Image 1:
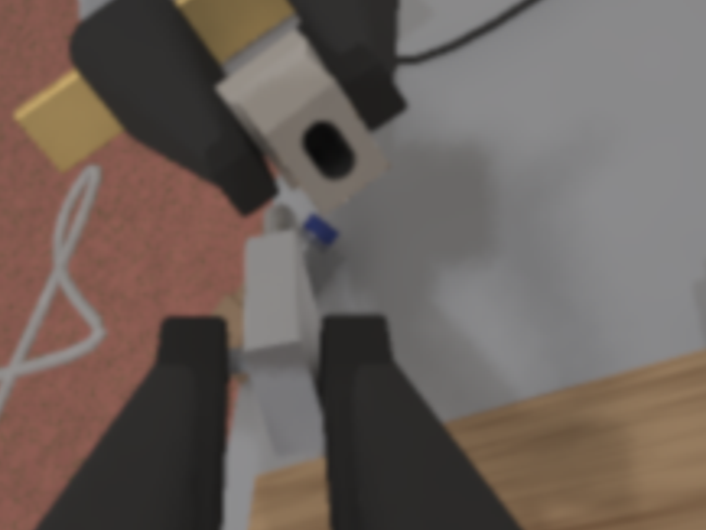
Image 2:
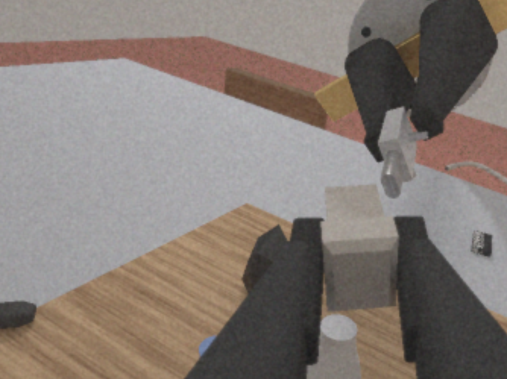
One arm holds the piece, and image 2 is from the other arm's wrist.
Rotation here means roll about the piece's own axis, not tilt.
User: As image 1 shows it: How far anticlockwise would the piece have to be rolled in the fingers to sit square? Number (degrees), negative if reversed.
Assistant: -13
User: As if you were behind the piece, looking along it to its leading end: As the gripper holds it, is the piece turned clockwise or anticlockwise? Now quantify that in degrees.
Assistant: 13° anticlockwise
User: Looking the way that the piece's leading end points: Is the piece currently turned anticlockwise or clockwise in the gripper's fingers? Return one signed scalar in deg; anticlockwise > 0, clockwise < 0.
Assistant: 13
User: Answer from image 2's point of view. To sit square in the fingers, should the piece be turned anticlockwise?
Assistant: Yes
